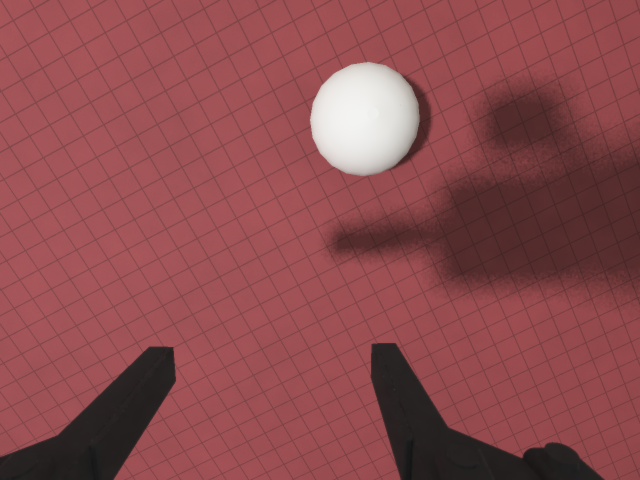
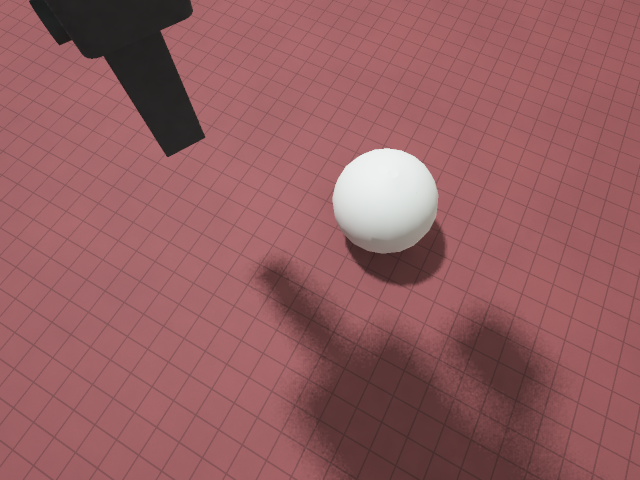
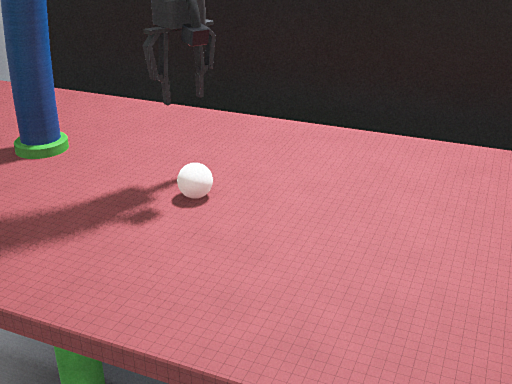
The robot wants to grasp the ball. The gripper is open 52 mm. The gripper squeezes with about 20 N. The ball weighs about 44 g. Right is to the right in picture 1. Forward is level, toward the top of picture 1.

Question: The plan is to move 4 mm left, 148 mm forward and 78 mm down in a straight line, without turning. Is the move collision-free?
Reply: Yes
